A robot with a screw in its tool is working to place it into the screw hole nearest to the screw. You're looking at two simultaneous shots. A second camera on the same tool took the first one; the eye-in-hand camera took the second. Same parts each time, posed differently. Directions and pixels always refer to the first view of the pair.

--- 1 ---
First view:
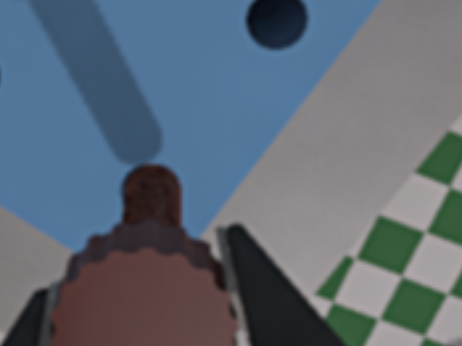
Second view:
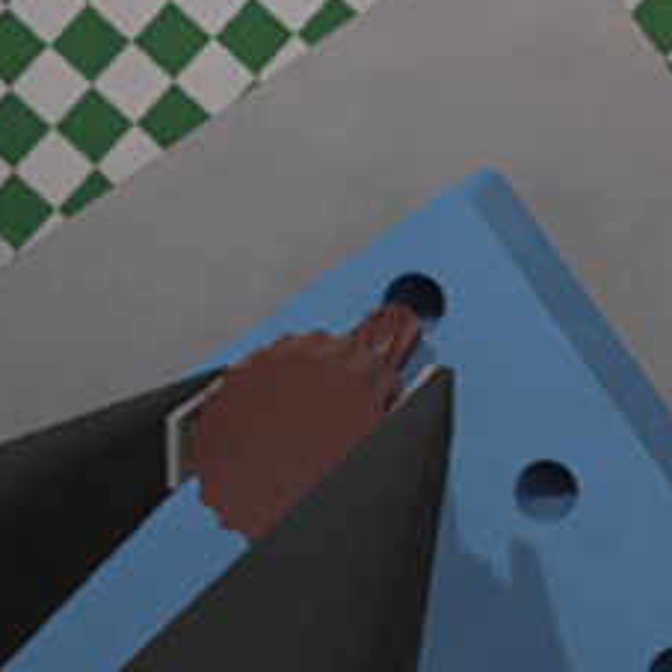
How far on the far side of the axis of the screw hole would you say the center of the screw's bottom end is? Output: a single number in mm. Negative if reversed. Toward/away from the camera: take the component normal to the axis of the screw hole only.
-3
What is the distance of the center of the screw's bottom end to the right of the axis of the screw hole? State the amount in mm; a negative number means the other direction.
1
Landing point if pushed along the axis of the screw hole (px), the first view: (153, 174)

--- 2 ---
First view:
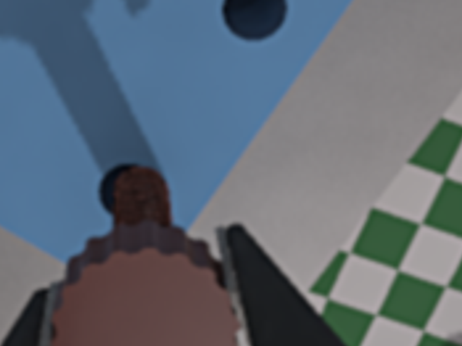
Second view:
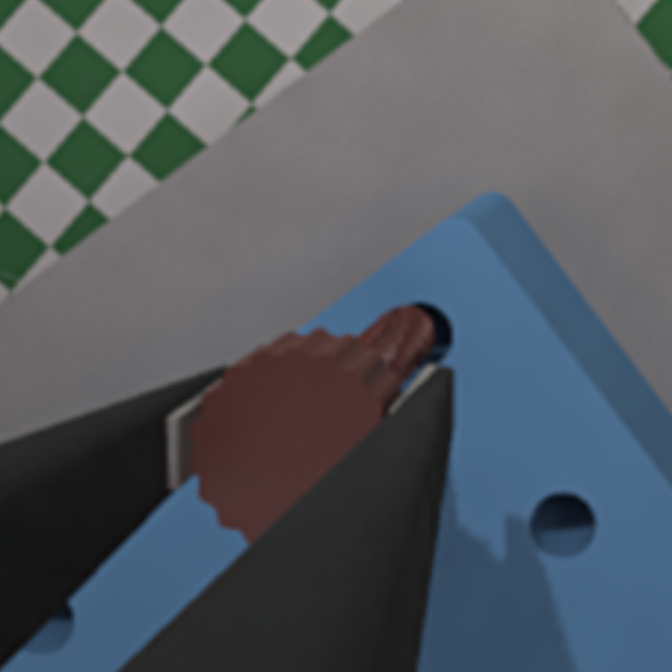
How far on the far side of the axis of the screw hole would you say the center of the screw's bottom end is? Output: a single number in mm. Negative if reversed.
0
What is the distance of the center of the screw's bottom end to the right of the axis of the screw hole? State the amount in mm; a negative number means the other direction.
2
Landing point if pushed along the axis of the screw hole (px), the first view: (141, 190)

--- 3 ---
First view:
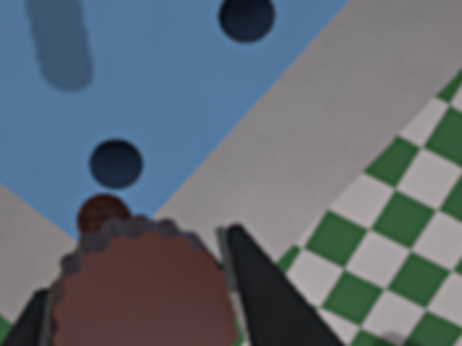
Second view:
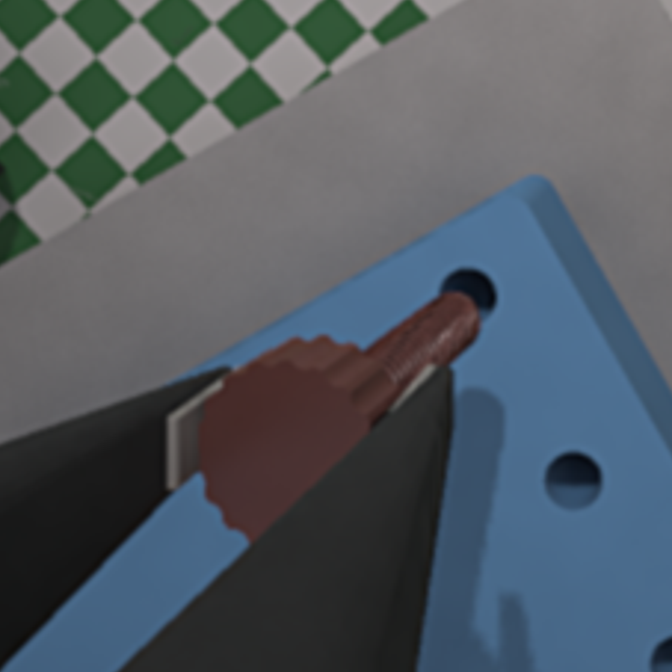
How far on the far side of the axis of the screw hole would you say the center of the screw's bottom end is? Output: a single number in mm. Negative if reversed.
2
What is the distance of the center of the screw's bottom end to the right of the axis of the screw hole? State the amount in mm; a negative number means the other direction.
-2
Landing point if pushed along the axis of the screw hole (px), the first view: (106, 175)

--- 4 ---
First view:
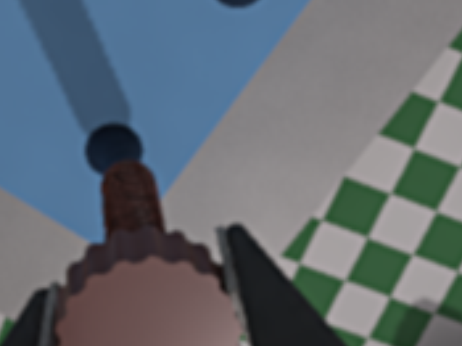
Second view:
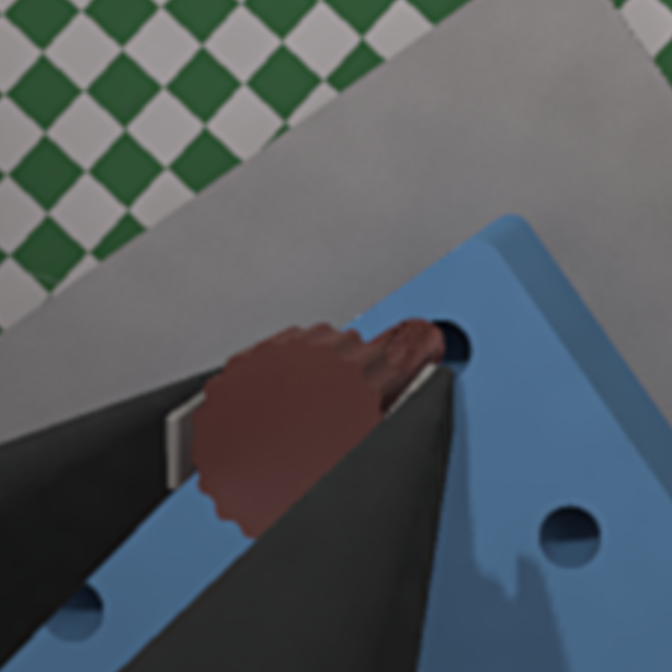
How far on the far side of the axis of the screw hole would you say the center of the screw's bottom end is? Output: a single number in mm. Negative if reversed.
3
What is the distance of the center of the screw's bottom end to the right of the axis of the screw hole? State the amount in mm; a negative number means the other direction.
2
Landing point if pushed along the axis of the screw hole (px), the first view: (127, 164)

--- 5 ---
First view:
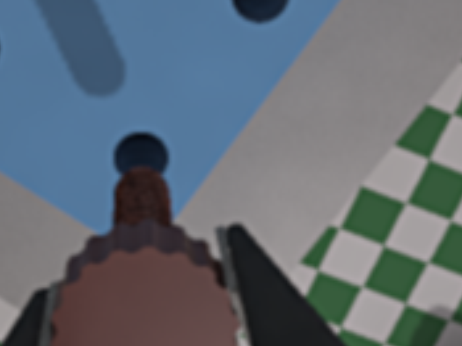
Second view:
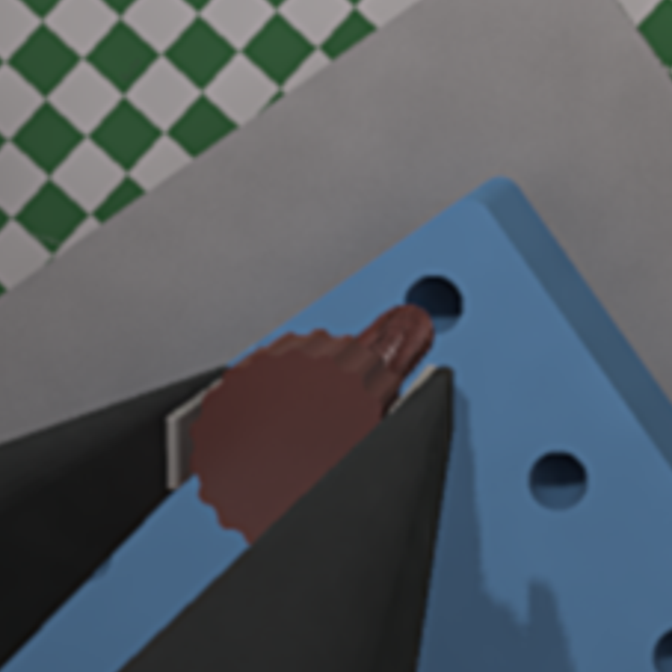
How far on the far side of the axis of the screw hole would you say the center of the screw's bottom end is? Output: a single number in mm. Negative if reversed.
0
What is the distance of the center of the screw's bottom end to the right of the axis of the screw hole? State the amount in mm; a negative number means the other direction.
0
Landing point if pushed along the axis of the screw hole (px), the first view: (141, 158)

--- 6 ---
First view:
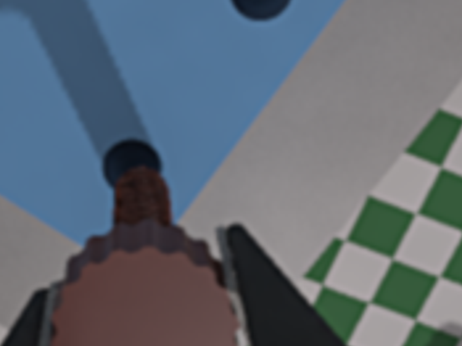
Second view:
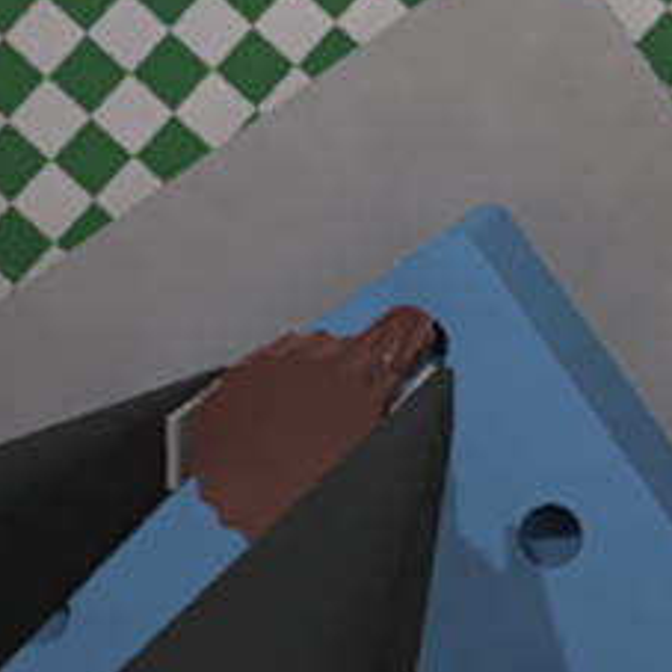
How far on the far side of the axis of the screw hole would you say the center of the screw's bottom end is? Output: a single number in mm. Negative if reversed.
3
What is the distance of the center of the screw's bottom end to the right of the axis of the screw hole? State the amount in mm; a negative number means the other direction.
2
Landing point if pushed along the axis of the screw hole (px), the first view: (141, 183)
